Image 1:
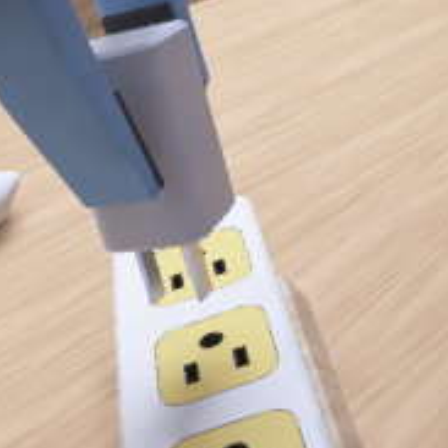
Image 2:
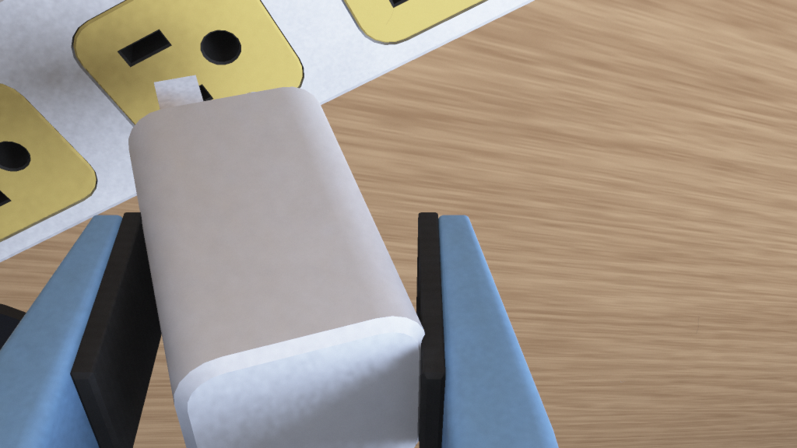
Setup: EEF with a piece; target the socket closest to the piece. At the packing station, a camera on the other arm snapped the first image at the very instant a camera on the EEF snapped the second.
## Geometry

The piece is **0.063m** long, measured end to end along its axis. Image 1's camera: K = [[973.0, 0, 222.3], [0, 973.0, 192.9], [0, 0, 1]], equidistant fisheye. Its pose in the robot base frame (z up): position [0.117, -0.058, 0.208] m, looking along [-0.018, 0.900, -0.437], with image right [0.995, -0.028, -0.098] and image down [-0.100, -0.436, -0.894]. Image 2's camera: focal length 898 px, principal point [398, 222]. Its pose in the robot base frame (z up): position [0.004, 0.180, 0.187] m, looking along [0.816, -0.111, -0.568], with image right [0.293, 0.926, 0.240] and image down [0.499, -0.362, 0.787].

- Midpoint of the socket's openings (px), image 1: [213, 353]
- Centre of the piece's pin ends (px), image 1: [190, 288]
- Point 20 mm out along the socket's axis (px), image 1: [187, 289]
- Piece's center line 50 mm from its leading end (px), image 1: [132, 93]
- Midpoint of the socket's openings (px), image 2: [191, 62]
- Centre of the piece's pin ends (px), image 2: [214, 109]
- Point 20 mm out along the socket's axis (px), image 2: [189, 131]
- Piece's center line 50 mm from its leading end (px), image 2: [286, 341]
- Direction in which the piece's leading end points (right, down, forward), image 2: [-0.31, -0.64, 0.70]
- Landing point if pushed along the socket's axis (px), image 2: [214, 52]
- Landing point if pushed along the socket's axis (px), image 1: [212, 342]

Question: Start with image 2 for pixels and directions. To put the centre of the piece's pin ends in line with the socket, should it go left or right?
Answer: Left

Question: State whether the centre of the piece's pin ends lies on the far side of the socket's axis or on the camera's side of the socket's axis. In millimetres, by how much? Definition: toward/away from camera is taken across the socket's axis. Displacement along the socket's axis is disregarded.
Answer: Camera's side, 2.3 mm

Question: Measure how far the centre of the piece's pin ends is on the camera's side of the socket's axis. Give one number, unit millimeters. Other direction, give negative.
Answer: 2.3

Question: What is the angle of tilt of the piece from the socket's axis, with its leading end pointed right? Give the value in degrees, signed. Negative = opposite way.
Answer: -9.4

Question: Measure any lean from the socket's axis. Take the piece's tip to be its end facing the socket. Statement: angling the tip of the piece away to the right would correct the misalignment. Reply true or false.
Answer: true

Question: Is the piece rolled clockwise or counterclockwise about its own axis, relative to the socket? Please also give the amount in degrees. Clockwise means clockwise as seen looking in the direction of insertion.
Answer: Clockwise, 25.2°
